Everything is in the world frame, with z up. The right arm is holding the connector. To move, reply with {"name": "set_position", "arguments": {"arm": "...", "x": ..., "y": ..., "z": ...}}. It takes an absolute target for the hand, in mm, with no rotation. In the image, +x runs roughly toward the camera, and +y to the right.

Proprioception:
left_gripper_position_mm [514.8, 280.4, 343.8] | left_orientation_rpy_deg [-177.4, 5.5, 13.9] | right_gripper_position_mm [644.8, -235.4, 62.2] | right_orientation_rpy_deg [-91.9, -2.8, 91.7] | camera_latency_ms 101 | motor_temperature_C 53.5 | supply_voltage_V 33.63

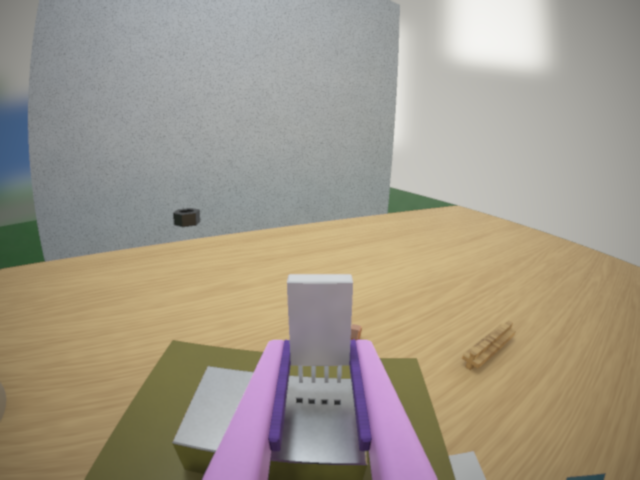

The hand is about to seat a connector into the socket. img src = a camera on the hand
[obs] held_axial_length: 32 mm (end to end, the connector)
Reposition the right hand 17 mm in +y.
{"name": "set_position", "arguments": {"arm": "right", "x": 644.8, "y": -218.4, "z": 62.2}}
